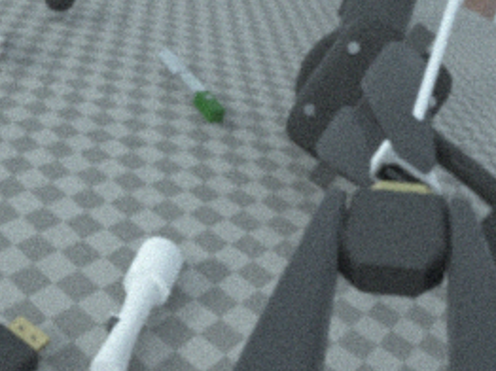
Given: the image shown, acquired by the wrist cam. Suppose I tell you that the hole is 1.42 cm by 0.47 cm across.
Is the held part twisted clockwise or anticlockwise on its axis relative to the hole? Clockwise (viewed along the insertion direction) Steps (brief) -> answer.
Across its tip, its midline runs from (370, 189) to (434, 195)
Matched to the hole, that would run from (376, 174) to (428, 209)
So it's rolled about 32° anticlockwise
Final answer: Anticlockwise
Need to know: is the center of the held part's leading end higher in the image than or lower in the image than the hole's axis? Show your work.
Tip at (402, 192), hole at (406, 184)
Gap along the axis ≈ 13.1 mm
Pushed straight in, it lands at (401, 180)
Its miss has a component of 3.9 px toward the top of the picture
Scale that way ≈ 4.09 px/mm
Offset = 3.9 / 4.09 = 1.0 mm
Final answer: Higher
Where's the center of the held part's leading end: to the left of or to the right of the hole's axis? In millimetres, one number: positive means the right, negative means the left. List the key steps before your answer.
Tip at (402, 192), hole at (406, 184)
Gap along the axis ≈ 13.1 mm
Pushed straight in, it lands at (401, 180)
Its miss has a component of 5.1 px to the left
Scale that way ≈ 4.17 px/mm
Offset = 5.1 / 4.17 = 1.2 mm
Final answer: -1.2
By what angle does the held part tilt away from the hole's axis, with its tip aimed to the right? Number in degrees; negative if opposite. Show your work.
Tip at (402, 192)
30 mm back along its center line: (390, 268)
If it were straight, that would be at (406, 228)
The difference has a component of 16.2 px to the left
At about 5.71 px/mm, that's 16.2 / 5.71 = 2.8 mm
Its back end leans asin(2.8 / 30) = 5° that way, so its tip points to the right
Final answer: 5
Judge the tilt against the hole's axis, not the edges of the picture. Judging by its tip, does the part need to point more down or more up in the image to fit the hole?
down
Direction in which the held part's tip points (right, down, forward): [0.06, -0.48, 0.87]
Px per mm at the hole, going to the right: 4.2
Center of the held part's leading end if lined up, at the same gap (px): (408, 196)
